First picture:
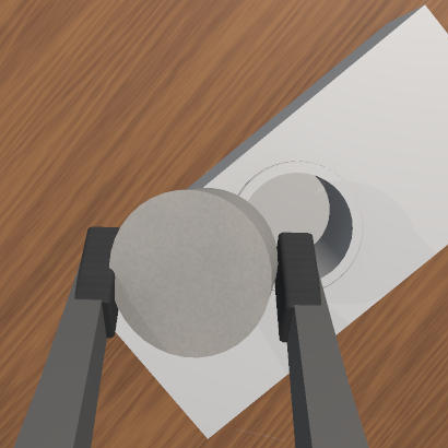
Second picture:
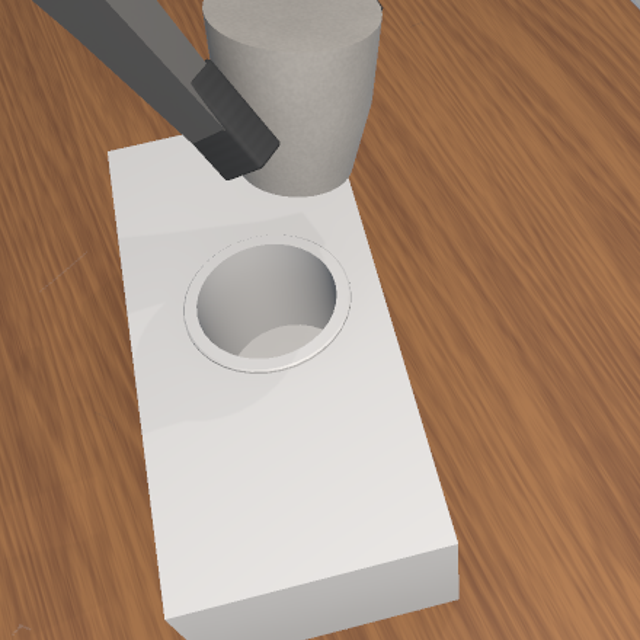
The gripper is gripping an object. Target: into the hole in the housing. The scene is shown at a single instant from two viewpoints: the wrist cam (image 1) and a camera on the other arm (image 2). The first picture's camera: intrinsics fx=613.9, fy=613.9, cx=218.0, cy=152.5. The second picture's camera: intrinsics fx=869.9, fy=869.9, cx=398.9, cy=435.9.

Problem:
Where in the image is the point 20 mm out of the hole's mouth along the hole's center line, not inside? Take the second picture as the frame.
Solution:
(248, 244)

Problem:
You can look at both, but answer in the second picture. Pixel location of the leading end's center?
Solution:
(295, 163)

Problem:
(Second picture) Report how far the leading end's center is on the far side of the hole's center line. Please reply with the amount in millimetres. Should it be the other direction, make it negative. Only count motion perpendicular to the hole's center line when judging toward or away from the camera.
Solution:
17

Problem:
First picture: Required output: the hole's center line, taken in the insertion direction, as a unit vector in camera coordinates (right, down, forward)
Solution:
[-0.02, -0.06, 1.00]

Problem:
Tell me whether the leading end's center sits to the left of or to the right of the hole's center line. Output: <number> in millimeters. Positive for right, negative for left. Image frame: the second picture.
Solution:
15

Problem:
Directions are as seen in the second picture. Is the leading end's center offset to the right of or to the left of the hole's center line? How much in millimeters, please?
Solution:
right, 15 mm

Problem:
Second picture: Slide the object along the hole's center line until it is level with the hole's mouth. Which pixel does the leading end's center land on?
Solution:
(311, 231)

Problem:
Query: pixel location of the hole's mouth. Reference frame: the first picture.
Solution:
(296, 228)

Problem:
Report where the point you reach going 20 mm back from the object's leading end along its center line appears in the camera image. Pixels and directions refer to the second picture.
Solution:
(294, 80)

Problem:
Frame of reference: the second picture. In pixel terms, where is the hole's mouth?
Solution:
(266, 299)

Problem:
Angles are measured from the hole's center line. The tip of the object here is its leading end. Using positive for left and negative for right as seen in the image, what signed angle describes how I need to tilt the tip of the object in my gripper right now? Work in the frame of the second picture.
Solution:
-11°

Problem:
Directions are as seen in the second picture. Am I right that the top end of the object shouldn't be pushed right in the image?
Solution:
Yes

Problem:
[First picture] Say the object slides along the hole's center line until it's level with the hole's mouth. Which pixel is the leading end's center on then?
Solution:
(221, 228)

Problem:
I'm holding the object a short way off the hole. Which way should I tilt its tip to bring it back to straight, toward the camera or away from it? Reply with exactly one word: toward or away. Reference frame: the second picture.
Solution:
away

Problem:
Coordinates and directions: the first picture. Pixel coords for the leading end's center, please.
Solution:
(223, 245)

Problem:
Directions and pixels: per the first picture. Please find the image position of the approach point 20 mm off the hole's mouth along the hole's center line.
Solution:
(307, 242)
